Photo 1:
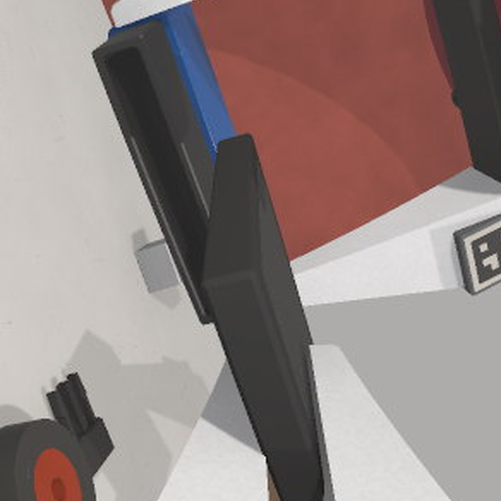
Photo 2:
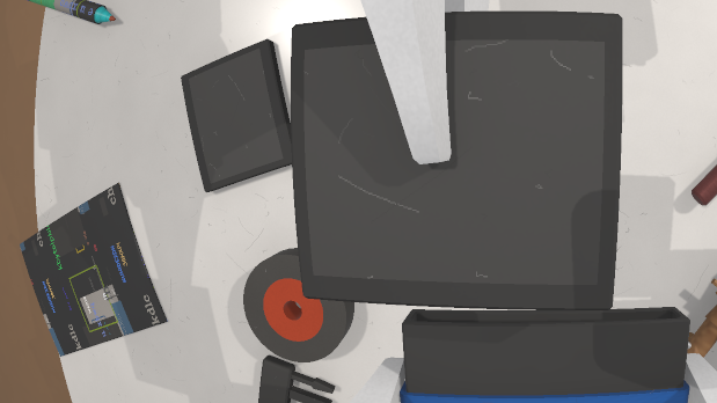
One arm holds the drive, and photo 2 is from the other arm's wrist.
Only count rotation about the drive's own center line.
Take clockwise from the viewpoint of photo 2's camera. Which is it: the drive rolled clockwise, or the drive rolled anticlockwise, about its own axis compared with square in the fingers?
Anticlockwise
